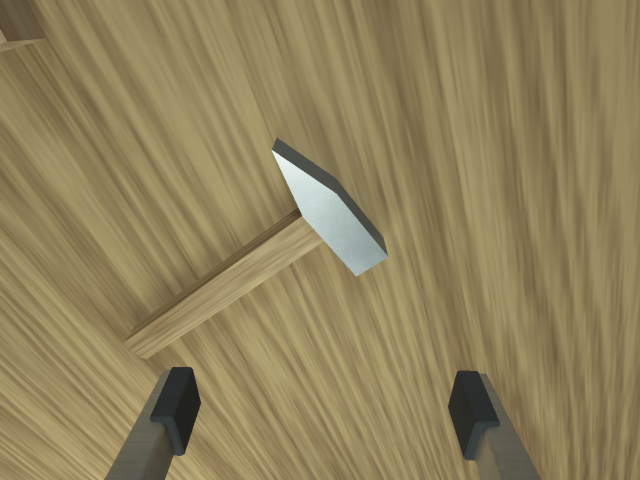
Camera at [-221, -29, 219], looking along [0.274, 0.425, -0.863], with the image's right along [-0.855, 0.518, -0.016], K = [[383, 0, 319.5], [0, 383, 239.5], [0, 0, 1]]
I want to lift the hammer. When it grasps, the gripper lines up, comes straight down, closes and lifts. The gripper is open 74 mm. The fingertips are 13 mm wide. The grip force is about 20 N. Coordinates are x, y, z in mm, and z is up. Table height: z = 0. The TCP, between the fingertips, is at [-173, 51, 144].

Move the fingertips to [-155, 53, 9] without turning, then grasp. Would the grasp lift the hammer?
No

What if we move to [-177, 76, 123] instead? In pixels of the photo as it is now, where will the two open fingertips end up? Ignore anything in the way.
[269, 370] and [472, 373]

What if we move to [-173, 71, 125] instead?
[248, 372] and [456, 375]

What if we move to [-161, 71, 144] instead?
[210, 433] and [439, 437]

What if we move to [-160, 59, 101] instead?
[217, 319] and [399, 321]
